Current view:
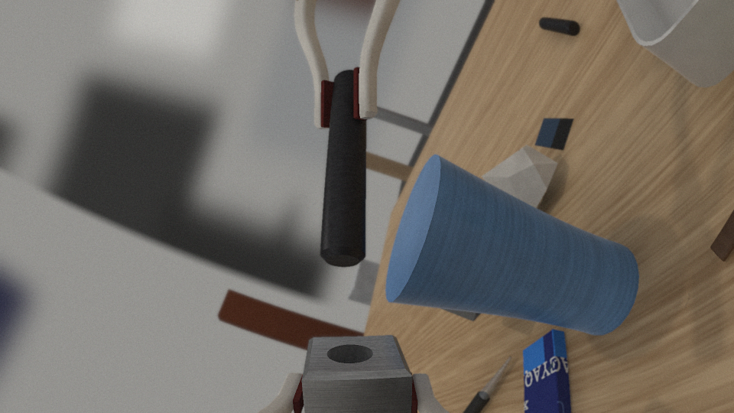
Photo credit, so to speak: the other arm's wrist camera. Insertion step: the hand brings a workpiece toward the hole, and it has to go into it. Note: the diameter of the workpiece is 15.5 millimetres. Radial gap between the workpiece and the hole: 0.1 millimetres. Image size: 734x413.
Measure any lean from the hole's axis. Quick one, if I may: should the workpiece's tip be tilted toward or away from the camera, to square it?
Away
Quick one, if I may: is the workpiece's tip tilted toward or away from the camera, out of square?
Toward
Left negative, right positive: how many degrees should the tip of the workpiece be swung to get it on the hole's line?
3°
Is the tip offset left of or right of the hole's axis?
Left
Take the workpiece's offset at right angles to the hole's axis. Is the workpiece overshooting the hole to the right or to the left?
left
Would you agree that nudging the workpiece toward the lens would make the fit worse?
No
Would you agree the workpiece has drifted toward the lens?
No
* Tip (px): (342, 261)
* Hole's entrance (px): (350, 353)
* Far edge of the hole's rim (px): (349, 344)
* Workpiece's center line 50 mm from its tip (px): (347, 143)
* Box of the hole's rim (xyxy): [327, 344, 373, 363]
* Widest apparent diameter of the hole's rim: 46 px
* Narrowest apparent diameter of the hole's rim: 19 px
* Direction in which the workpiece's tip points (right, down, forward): [0.00, 0.87, -0.49]
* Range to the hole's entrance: 13.2 cm
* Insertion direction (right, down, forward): [0.01, 1.00, 0.04]
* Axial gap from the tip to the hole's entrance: 31.5 mm
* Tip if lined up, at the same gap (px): (347, 263)
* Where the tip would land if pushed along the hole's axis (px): (344, 348)
